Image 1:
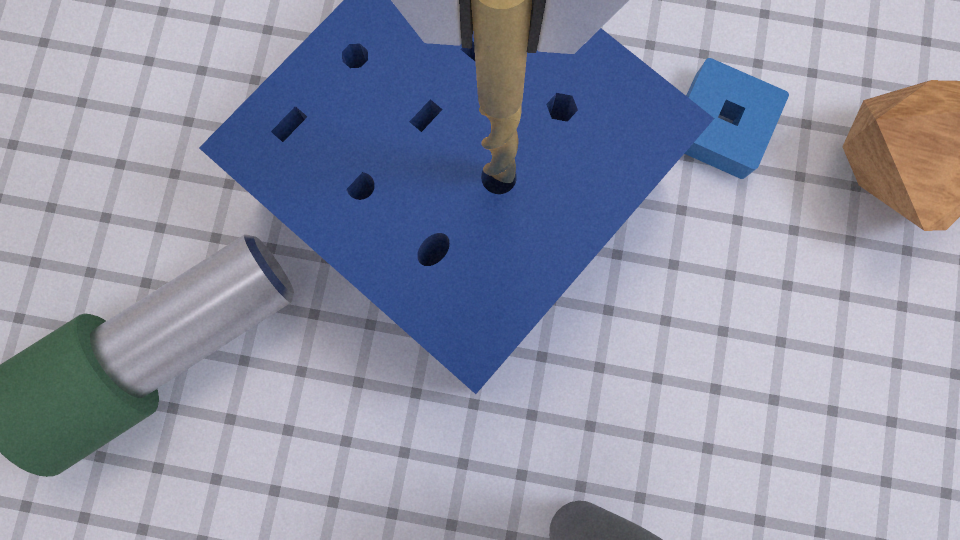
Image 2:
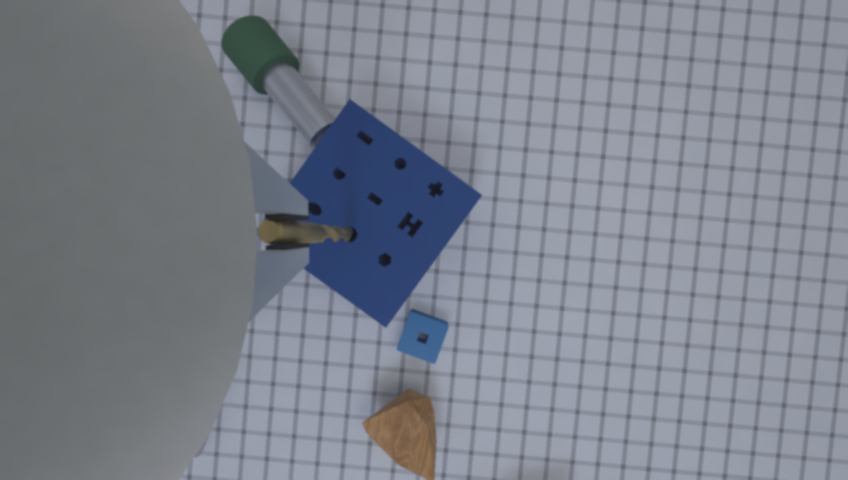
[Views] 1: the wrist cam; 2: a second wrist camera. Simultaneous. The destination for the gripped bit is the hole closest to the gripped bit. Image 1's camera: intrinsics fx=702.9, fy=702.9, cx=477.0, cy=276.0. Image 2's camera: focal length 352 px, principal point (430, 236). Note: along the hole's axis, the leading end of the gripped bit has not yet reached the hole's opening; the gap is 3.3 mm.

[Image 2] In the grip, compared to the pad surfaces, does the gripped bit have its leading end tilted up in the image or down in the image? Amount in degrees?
Down, 1 deg
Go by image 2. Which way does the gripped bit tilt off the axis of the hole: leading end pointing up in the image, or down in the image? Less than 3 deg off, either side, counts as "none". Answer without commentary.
none
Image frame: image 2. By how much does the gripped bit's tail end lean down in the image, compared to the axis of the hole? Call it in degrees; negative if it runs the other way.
-1
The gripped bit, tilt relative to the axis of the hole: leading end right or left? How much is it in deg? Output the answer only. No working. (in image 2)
Right, 2 deg
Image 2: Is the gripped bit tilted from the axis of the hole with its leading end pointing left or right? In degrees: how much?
Right, 2 deg
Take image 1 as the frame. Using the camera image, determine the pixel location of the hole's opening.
(498, 177)
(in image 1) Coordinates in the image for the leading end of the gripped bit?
(499, 172)
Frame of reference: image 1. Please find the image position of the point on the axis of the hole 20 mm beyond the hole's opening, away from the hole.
(501, 150)
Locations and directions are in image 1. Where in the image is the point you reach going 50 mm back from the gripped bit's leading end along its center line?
(500, 95)
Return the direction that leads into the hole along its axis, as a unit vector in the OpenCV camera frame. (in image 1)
[0.00, 0.16, 0.99]
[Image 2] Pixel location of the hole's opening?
(349, 234)
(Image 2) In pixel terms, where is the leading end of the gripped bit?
(348, 234)
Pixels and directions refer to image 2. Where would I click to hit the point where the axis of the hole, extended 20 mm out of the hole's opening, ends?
(340, 234)
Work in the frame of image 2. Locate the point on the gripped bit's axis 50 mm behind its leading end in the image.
(315, 233)
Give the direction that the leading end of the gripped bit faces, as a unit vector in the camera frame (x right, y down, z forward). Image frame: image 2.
[0.04, 0.01, 1.00]
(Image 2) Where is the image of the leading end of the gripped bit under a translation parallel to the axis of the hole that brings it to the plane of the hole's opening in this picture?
(349, 234)
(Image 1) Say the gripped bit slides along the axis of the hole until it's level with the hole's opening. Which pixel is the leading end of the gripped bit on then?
(499, 176)
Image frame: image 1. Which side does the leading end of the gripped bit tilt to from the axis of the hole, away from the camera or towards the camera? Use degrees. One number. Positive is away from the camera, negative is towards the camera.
+2
